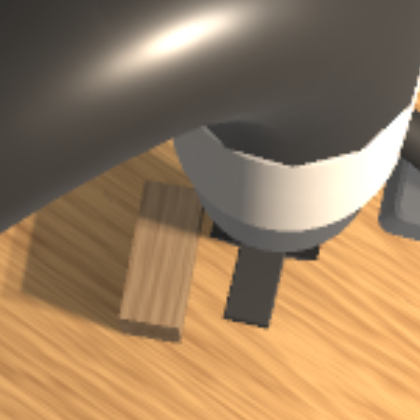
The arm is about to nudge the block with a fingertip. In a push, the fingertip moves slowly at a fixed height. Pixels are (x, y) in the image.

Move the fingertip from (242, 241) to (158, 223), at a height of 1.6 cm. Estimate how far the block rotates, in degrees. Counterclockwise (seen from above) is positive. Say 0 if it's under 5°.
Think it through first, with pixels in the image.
In the image, it goes mostly left.
The center of mass is at (162, 262).
The push's line passes above the center of mass.
Pushing left, above the center of mass, turns it counterclockwise.
Answer: 39
